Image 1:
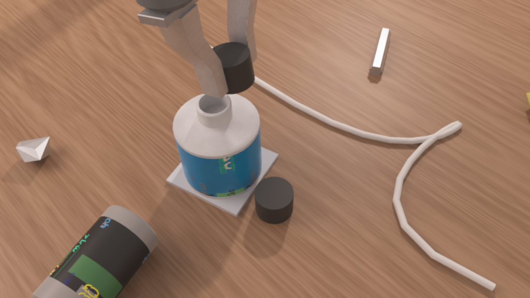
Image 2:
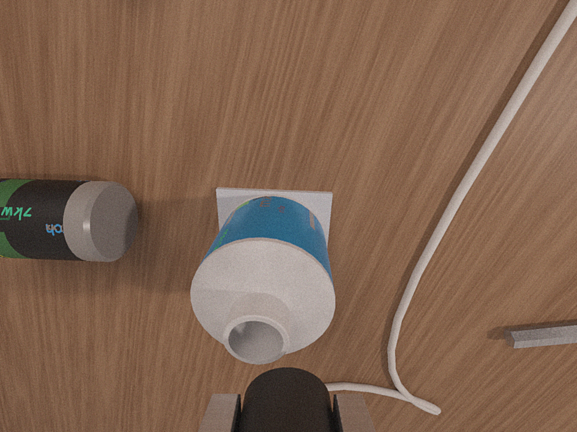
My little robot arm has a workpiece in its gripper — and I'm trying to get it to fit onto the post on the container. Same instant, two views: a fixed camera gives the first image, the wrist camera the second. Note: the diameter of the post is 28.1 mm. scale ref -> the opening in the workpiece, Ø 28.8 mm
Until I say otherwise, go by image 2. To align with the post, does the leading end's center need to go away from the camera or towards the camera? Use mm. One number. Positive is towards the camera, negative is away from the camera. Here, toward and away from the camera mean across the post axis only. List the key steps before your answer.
Image 2: leading end at [287, 401], post at [255, 341]
Image 1: leading end at [233, 81], post at [213, 102]
Let g be the gap along the axis, d the offset away from image 2's camera, and s the offset to the right in image 2
s ≈ 14.8 mm
In image 2 it looks 18.5 mm out along the axis: 0.76 g + 0.65 d - 0.05 s = 18.5
In image 1 it looks 14.0 mm out along the axis: 0.7 g - 0.49 d + 0.51 s = 14.0
Solving: g = 16.5 mm, d = 10.4 mm
So: 10.4

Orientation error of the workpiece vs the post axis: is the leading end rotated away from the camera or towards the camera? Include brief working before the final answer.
Leading end at [287, 401]
10 mm back along its center line: [287, 428]
If it were straight, that would be at [285, 431]
The difference has a component of 2.6 px towards the camera
At about 1.75 px/mm, that's 2.6 / 1.75 = 1.5 mm
Its rear end leans asin(1.5 / 10) = 9° that way, so its leading end points away from the camera
So: Away

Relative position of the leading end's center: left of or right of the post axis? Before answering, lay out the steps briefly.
Leading end at [287, 401], post at [255, 341]
Gap along the axis ≈ 16.4 mm
Pushed straight on, it lands at [288, 362]
Its miss has a component of 35.0 px right
Scale that way ≈ 2.36 px/mm
Offset = 35.0 / 2.36 = 14.8 mm
So: Right
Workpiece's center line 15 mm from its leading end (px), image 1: [230, 64]
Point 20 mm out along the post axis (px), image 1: [210, 84]
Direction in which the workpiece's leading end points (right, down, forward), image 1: [0.13, 0.70, 0.70]
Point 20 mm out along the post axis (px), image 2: [247, 388]
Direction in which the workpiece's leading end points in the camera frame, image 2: [0.00, -0.27, 0.96]
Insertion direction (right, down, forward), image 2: [0.04, -0.41, 0.91]
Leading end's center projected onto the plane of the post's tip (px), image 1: [235, 96]
